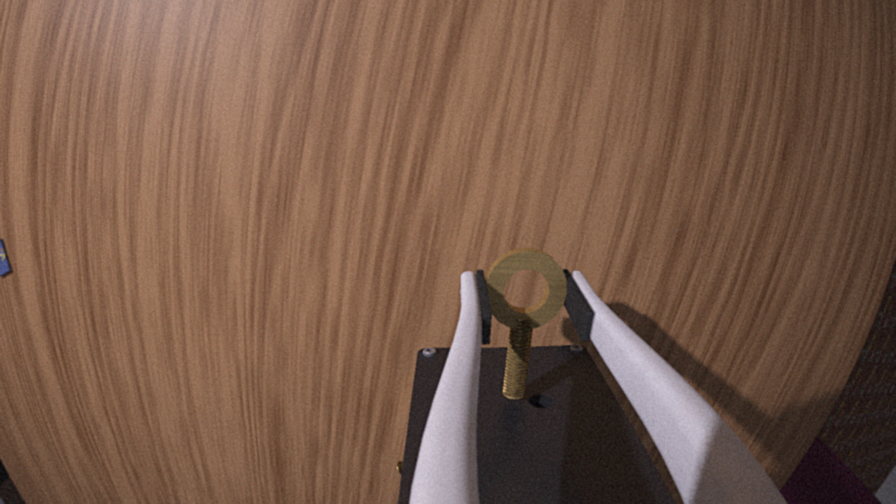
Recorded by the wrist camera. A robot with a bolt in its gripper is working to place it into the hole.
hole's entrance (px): (540, 401)
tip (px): (513, 393)
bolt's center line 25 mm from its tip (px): (521, 329)
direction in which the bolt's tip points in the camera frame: [-0.04, 0.97, 0.23]

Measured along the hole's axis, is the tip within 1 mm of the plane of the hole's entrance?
no
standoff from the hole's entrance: 3.5 mm
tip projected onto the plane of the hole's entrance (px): (512, 401)

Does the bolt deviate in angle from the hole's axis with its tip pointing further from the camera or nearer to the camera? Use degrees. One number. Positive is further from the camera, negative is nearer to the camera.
-3

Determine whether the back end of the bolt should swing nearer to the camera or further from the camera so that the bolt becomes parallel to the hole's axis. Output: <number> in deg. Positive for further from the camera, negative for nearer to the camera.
-3

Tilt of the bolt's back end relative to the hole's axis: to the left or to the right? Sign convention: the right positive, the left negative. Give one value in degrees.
1

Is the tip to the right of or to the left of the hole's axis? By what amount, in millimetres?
left, 9.9 mm
